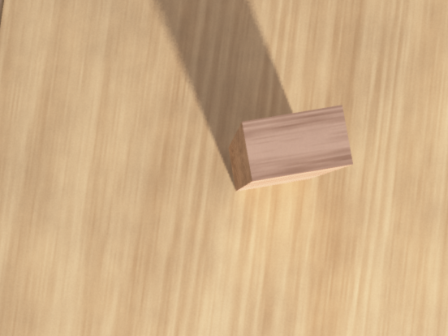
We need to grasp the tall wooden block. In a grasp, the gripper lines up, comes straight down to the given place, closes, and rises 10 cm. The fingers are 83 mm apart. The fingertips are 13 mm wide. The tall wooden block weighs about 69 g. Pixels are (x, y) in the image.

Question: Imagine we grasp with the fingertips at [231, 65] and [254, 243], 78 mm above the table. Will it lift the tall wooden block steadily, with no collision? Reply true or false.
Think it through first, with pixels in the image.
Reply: Way in: clear.
The fingers overlap it by 28 mm from their tips.
Width at the pads: 25 mm
Once gripped, the pads press on it head-on.
Weight: about 69 g
Center of mass: [280, 154], 20 mm horizontally from the middle of where it's gripped
The pads can hold that.
Answer: true
